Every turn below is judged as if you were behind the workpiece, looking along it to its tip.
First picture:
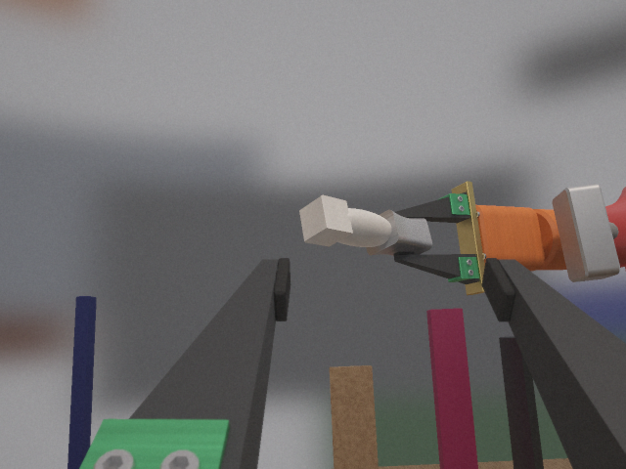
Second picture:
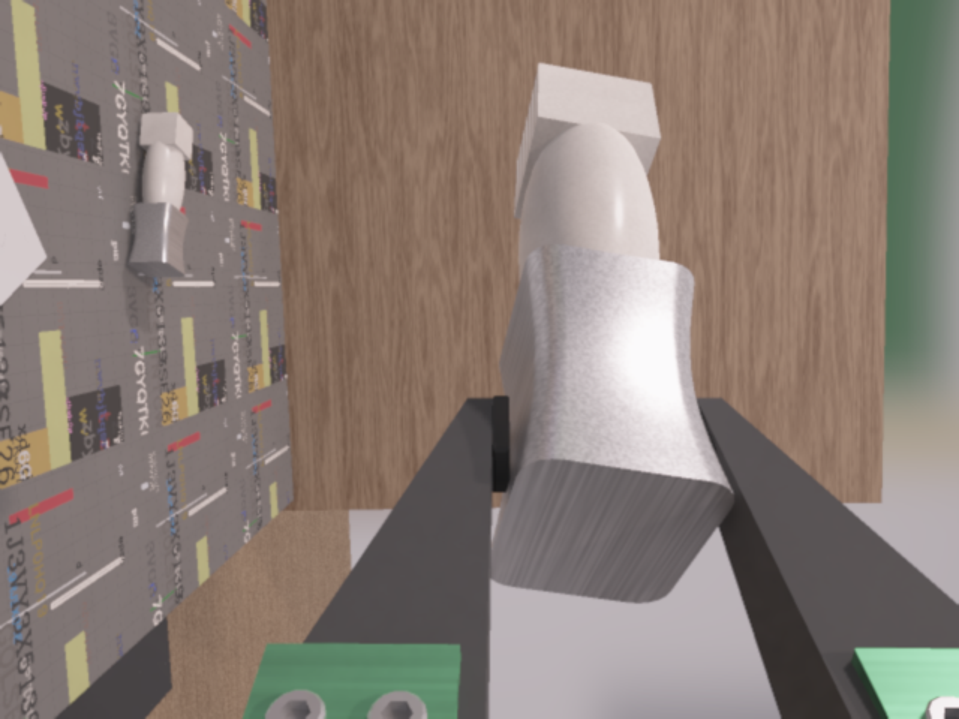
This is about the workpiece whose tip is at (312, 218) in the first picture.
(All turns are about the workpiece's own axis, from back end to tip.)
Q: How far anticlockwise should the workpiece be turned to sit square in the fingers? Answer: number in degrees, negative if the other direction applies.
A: +10
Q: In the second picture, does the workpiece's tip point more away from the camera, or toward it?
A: away
